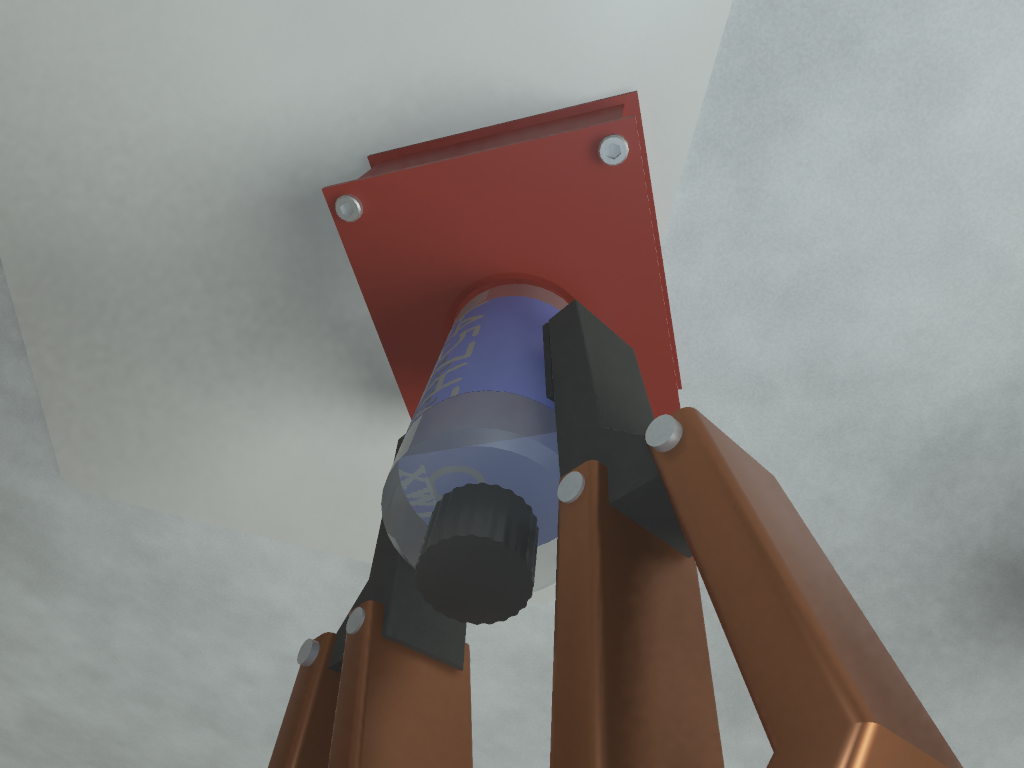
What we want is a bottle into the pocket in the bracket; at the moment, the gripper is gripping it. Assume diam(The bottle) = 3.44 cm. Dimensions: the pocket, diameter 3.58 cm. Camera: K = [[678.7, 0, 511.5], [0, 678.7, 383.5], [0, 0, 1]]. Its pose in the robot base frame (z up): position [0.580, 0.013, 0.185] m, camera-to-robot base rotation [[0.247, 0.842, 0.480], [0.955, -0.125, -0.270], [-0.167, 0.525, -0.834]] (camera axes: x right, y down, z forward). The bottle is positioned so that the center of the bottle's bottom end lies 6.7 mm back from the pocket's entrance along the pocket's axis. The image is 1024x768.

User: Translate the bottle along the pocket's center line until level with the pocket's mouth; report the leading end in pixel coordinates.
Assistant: (523, 334)
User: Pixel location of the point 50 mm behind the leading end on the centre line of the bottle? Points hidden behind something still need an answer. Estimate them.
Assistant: (497, 462)
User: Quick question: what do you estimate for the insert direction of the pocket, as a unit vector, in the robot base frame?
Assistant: [0.00, 0.00, -1.00]
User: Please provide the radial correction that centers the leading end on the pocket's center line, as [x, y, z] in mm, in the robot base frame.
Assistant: [2.5, -2.3, 0.0]
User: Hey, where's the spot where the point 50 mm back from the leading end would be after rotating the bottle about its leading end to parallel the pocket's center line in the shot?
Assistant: (477, 476)
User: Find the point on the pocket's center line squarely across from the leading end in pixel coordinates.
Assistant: (513, 357)
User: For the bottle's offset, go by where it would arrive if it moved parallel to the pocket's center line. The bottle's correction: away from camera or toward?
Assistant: Away from the camera.
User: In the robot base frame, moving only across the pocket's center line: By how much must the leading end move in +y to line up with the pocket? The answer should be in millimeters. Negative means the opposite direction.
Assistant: -2
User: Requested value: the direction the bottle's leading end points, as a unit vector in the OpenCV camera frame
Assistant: [0.09, -0.47, 0.88]
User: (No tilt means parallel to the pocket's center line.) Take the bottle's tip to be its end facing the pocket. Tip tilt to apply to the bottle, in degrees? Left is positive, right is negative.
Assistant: -3°
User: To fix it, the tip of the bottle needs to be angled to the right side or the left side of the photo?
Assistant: It needs to be angled to the right side.
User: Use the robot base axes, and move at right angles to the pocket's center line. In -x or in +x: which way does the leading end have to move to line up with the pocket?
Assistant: +x
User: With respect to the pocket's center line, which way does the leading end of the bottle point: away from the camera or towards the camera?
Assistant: Away
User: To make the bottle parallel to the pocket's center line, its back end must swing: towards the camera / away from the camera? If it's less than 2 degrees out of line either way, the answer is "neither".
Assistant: Away
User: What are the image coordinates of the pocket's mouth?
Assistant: (517, 344)
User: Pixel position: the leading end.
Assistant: (519, 347)
